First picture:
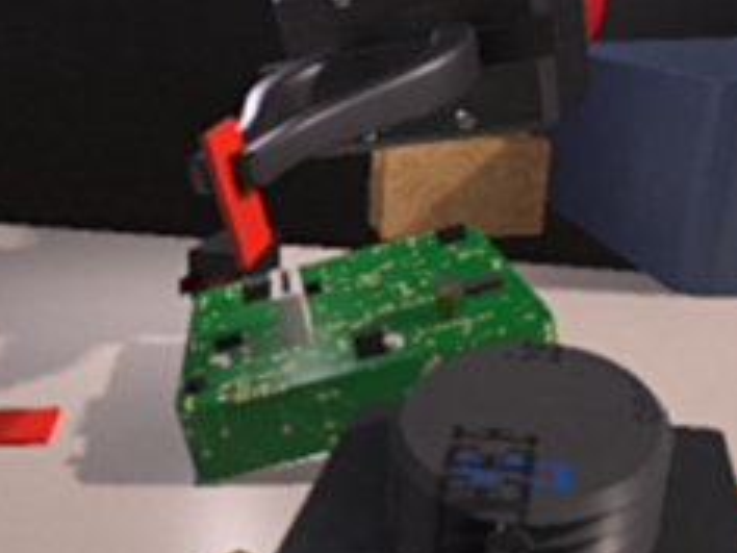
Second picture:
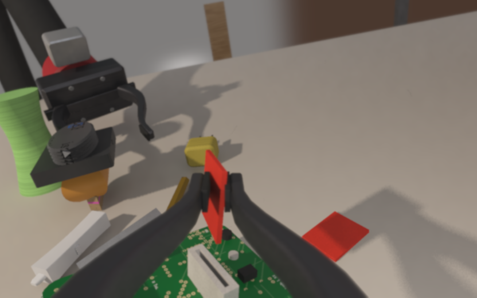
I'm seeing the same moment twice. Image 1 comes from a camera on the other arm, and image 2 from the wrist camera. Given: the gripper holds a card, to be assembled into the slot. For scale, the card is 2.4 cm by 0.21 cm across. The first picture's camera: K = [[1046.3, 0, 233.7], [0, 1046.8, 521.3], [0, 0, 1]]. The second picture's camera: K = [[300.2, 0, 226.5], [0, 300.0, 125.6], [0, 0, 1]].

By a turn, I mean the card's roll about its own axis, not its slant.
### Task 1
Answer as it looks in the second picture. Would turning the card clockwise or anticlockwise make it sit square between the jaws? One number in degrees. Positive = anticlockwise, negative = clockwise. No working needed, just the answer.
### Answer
-18

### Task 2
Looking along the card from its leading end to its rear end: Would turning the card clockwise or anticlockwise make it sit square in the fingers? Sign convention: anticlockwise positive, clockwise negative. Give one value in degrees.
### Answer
18
